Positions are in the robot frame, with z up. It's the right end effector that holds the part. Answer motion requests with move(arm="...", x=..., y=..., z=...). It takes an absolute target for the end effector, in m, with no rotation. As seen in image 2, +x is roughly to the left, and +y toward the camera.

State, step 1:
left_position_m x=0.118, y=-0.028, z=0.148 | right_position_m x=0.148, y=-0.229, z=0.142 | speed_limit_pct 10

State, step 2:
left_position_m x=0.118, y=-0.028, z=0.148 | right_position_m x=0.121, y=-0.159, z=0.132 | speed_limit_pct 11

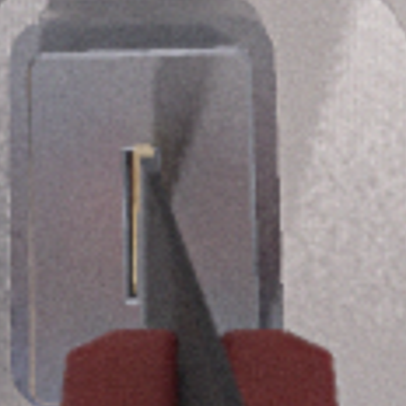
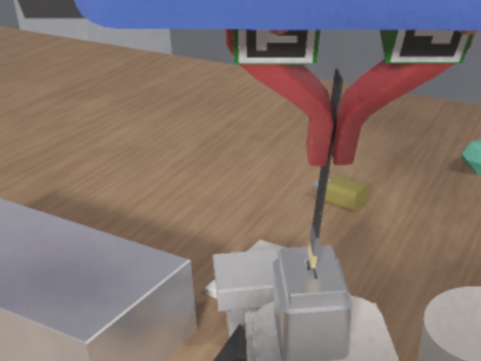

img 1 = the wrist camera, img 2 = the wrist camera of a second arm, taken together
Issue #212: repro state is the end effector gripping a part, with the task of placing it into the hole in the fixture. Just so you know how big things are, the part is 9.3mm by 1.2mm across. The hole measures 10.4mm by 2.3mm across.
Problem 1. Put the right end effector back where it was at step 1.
move(arm="right", x=0.148, y=-0.229, z=0.142)
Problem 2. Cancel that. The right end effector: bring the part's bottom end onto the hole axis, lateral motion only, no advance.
move(arm="right", x=0.121, y=-0.158, z=0.132)
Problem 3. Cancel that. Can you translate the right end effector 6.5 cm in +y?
move(arm="right", x=0.121, y=-0.094, z=0.132)
